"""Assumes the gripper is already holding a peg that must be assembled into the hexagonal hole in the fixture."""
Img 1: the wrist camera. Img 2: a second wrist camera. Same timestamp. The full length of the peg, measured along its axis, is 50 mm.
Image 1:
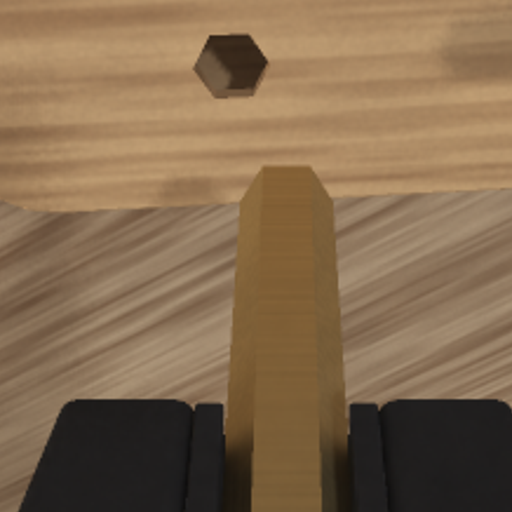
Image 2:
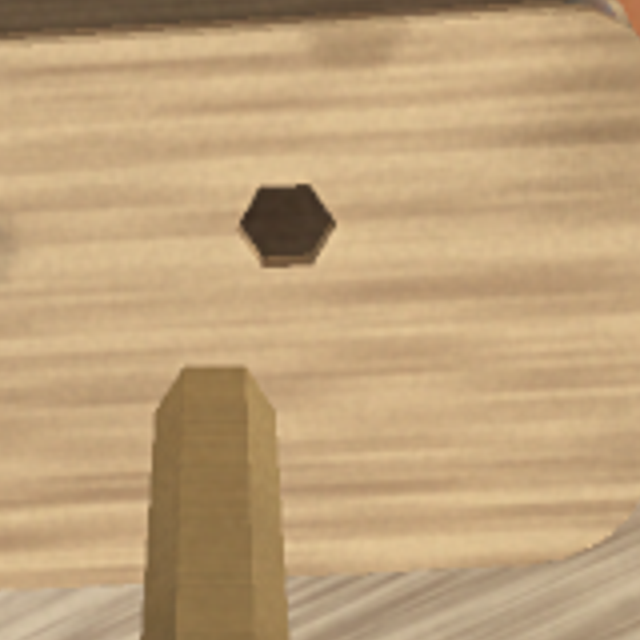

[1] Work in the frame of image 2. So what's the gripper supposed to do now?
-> Turn the peg 3° counterclockwise, as seen from its rear end. Move the peg 6 mm right. Then guide it straight in.
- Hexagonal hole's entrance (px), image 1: [231, 66]
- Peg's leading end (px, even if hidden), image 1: [286, 199]
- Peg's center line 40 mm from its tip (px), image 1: [286, 492]
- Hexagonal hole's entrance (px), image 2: [286, 226]
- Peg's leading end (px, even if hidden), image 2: [215, 408]
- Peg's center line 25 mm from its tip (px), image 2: [215, 618]
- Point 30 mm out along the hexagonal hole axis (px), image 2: [301, 393]
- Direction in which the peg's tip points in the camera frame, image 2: [0.00, -0.50, 0.87]
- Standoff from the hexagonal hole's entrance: 32 mm
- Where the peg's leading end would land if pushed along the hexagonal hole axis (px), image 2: [215, 230]
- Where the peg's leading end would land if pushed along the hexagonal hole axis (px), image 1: [286, 64]
